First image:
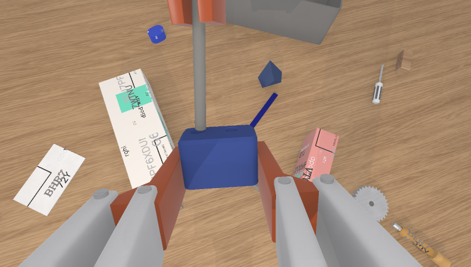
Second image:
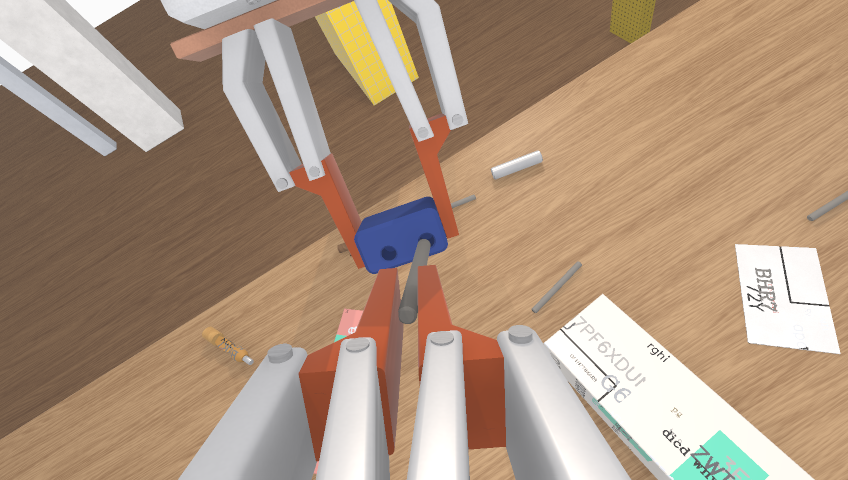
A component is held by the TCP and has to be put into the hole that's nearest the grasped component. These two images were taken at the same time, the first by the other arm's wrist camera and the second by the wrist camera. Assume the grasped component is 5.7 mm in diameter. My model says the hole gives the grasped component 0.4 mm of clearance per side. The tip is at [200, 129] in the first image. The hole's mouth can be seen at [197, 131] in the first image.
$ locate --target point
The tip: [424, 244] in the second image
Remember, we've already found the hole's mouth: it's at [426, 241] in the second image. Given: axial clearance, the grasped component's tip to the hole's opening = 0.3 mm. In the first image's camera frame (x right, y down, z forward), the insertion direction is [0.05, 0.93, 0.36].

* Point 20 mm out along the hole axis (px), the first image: [192, 92]
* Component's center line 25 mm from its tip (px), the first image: [199, 81]
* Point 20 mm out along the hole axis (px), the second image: [428, 257]
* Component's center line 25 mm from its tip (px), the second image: [419, 266]
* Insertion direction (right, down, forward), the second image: [-0.02, -0.30, 0.95]
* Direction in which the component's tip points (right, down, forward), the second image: [0.08, -0.31, 0.95]
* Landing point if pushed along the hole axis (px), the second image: [424, 244]
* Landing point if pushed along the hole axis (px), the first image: [200, 130]
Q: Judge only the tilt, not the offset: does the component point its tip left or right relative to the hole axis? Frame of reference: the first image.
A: Left
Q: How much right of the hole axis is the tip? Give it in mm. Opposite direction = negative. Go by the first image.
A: 2
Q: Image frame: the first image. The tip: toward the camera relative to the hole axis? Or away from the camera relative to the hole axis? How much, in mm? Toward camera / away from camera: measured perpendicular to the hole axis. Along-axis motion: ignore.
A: Away, 1 mm
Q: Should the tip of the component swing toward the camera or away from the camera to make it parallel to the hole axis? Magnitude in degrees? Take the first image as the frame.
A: Toward, 2°
